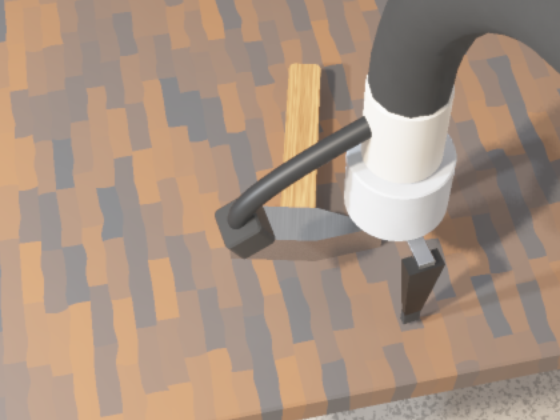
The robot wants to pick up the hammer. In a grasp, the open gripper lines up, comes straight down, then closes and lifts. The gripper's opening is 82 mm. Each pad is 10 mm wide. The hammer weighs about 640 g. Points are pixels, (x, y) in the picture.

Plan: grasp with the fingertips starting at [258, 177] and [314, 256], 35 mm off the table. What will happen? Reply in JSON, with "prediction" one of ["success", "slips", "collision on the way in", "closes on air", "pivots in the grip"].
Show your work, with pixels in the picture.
Way in: clear.
Between the pads: nothing. They close 6 mm short of it.
Answer: {"prediction": "closes on air"}
